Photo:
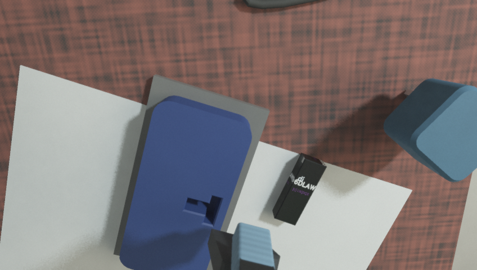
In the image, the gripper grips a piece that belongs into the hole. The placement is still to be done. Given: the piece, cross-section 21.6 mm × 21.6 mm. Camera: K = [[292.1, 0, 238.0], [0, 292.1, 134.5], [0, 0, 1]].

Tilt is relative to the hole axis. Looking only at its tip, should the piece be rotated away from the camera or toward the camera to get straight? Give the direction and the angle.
Toward the camera, 27°
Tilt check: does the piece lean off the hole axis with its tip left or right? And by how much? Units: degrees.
5° left
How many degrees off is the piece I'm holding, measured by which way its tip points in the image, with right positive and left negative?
-5°
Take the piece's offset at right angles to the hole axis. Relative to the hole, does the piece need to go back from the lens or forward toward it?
Forward toward the lens, 4.1 mm.
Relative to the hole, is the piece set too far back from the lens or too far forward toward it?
Too far back from the lens, 4.1 mm.
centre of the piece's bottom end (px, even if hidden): (226, 239)
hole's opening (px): (201, 208)
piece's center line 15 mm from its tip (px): (229, 245)
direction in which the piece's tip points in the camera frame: [-0.15, 0.14, 0.98]
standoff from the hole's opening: 25.4 mm
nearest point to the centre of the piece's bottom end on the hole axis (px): (197, 231)
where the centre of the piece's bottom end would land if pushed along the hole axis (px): (227, 216)
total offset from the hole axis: 18.7 mm
